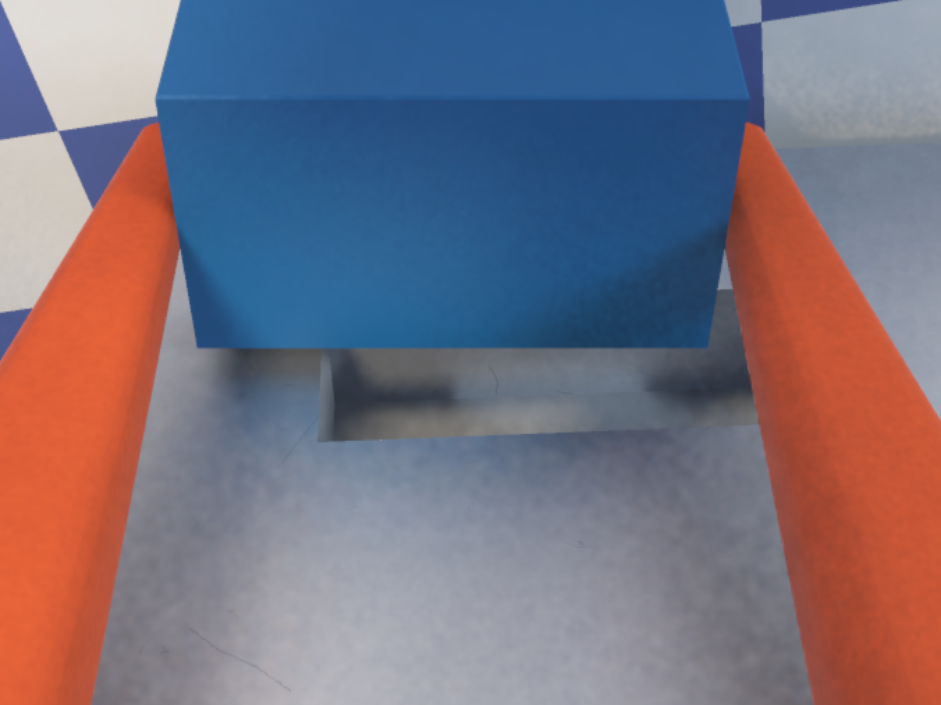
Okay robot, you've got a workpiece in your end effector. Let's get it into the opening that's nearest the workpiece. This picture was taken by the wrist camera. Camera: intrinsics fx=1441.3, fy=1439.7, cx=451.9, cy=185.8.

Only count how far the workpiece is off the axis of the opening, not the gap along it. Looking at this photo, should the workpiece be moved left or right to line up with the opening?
It should be moved right.
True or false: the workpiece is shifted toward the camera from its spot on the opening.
False
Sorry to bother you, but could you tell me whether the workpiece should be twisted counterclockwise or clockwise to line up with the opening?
Counterclockwise
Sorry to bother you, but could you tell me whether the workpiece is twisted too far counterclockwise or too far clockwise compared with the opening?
Clockwise
